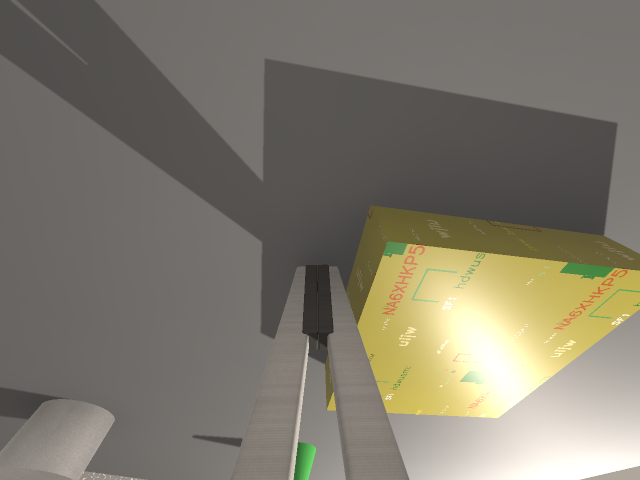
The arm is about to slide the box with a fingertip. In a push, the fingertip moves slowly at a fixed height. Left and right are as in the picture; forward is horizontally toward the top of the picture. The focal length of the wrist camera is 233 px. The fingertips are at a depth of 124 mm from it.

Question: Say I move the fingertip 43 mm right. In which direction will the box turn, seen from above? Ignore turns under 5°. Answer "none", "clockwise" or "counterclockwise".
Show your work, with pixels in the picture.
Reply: The push goes from (317, 273) to (398, 272).
In the picture, it goes mostly right.
The center of mass is at (447, 334). Projected to the push's height, it's at (441, 322).
The push's line passes above the center of mass.
Pushing right, above the center of mass, turns it clockwise.
Answer: clockwise
